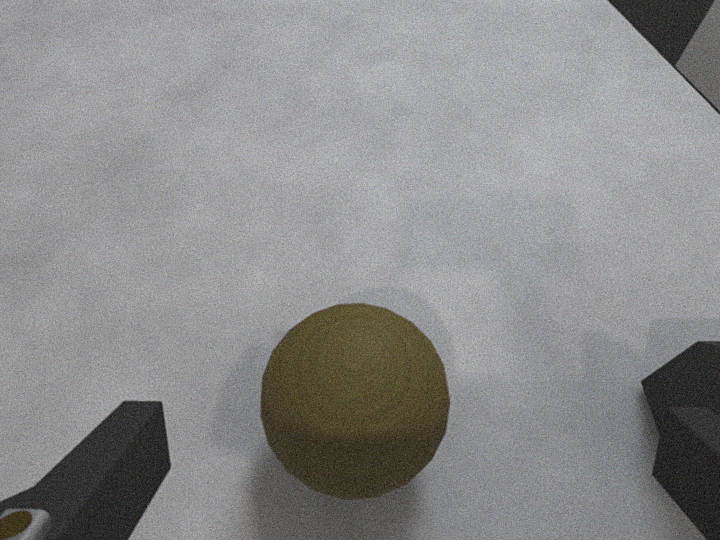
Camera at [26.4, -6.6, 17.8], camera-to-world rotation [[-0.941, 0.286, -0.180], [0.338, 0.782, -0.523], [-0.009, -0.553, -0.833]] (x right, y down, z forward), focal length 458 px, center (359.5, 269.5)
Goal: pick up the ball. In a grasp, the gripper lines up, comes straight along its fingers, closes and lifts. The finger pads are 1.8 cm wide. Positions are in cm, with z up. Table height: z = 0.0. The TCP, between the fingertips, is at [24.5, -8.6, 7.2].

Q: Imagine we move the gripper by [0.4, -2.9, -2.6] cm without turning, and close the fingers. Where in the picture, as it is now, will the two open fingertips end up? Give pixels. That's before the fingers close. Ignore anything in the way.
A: [174, 368] and [534, 371]

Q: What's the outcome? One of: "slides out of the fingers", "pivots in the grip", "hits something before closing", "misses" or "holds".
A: holds
